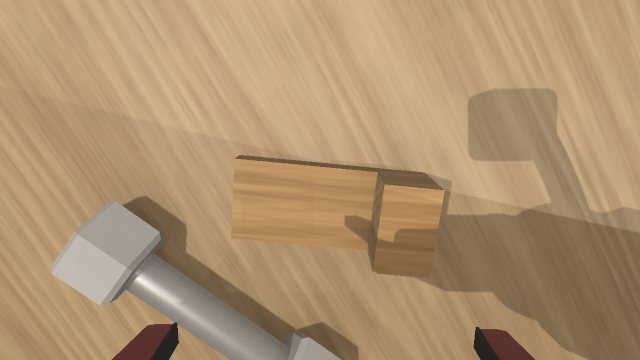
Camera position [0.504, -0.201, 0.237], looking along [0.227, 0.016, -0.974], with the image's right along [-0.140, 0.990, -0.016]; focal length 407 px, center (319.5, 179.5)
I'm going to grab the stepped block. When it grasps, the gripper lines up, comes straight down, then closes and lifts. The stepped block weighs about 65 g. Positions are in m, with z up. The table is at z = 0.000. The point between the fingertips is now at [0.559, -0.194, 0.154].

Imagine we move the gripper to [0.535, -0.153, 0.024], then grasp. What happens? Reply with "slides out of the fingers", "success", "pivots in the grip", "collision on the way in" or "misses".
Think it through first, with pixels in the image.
Open fingertips: [345, 158] and [474, 159]
Their height above the table: 0.024 m
Way in: clear.
Between the pads: nothing. They close 0.007 m to the side of it.
Answer: misses
